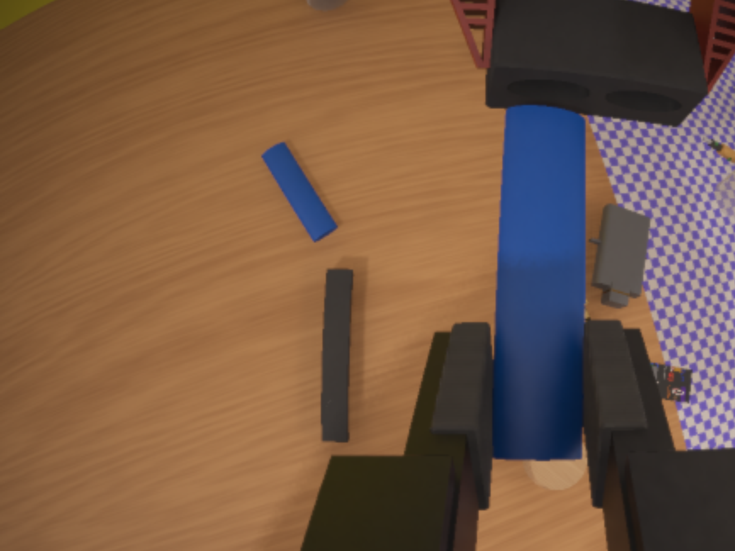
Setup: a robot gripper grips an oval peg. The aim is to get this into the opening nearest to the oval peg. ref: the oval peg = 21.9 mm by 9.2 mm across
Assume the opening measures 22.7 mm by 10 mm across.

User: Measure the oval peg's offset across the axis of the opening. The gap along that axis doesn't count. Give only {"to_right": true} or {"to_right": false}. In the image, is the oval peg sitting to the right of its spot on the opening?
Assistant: {"to_right": false}
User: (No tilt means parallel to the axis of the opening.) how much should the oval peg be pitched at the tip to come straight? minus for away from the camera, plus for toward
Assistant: +2°
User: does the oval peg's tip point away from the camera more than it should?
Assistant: yes
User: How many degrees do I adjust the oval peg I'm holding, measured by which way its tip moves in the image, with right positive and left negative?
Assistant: -2°
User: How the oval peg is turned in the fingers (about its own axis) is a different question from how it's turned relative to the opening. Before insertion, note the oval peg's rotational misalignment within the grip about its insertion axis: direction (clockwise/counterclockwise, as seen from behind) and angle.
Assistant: Clockwise, 12°
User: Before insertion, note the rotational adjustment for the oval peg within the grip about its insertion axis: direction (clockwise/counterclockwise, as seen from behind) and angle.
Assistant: Counterclockwise, 12°
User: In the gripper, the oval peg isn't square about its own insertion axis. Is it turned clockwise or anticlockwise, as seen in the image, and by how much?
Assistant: clockwise, 12°
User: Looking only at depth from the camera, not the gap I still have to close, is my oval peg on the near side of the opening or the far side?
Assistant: It's on the far side.
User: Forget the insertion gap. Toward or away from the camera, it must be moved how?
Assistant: Toward the camera
